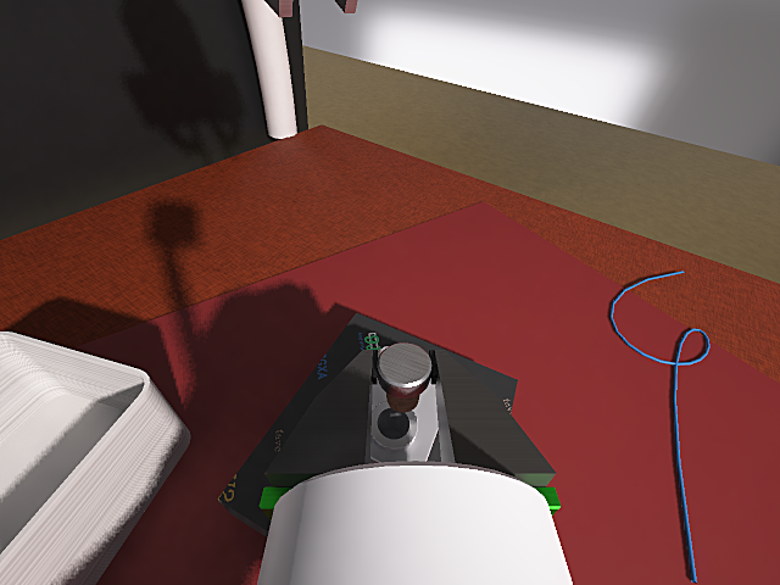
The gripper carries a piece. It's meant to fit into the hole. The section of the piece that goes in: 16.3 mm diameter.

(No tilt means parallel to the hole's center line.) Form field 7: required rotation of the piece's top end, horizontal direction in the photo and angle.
Right, 5.8°
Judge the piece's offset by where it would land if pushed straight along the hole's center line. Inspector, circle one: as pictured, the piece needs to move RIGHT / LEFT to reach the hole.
Left
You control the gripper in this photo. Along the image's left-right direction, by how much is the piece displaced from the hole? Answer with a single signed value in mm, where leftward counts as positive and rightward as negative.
-1.7 mm
